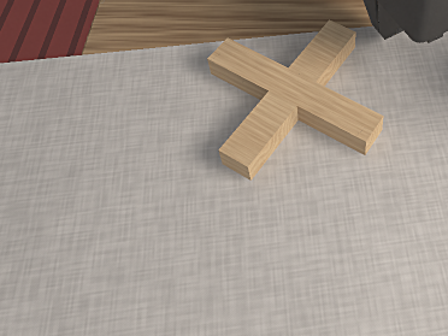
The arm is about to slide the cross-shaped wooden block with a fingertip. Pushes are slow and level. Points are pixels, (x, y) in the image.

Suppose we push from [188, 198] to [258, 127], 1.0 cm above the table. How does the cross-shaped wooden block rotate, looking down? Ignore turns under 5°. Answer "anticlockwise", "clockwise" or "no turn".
no turn
